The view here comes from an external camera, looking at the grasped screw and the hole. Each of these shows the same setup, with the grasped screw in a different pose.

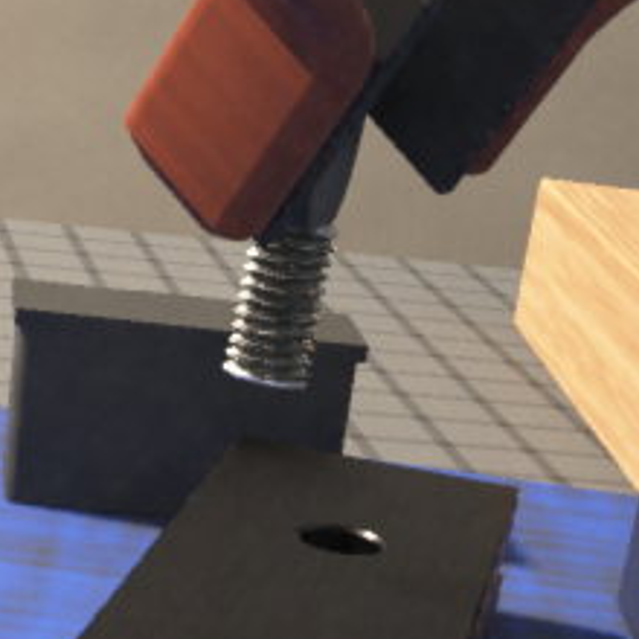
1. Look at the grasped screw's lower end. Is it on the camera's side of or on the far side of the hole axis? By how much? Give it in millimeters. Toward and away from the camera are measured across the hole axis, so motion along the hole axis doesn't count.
8.8 mm to the camera's side
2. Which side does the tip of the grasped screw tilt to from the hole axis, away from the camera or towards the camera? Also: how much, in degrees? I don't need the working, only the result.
5° towards
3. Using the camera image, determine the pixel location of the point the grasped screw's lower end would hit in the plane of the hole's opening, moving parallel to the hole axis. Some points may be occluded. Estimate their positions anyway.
[240, 552]
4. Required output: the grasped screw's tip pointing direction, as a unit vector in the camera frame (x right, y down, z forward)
[-0.20, 0.91, 0.36]

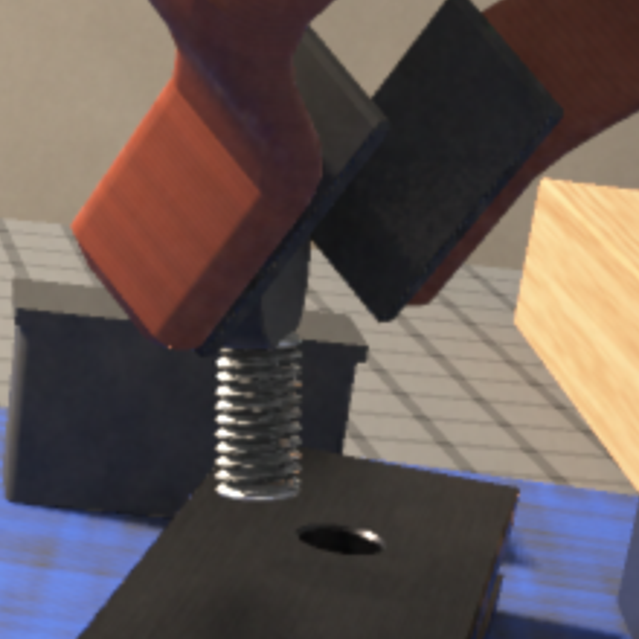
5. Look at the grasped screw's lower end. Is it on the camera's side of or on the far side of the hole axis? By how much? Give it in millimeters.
10.8 mm to the camera's side
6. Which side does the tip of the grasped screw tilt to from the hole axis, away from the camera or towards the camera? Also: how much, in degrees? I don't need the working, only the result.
6° towards
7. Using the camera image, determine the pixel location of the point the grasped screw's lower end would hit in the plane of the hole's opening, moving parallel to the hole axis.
[249, 560]
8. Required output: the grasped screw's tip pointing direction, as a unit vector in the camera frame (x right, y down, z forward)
[-0.01, 0.94, 0.35]

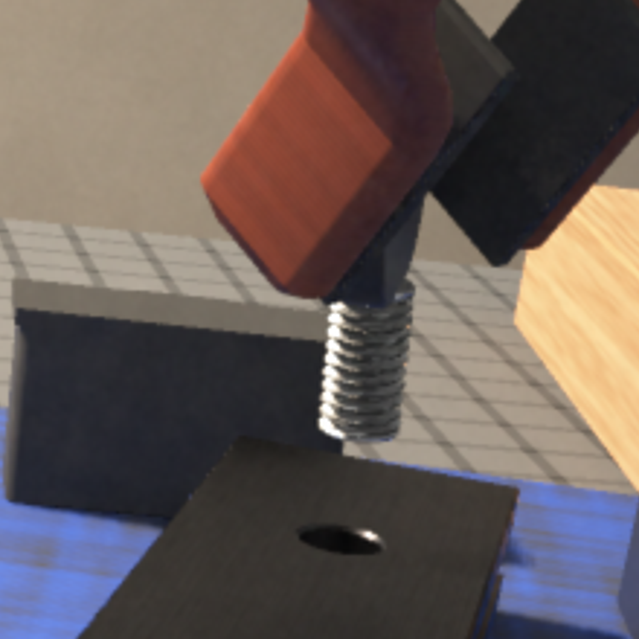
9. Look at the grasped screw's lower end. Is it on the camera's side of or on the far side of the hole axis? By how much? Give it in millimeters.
0.1 mm to the camera's side
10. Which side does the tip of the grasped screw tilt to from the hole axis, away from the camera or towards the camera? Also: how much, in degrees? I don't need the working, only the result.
5° away
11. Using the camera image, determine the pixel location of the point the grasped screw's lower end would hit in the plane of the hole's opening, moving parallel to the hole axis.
[342, 539]
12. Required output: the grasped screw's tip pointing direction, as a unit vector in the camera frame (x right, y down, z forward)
[-0.07, 0.85, 0.52]
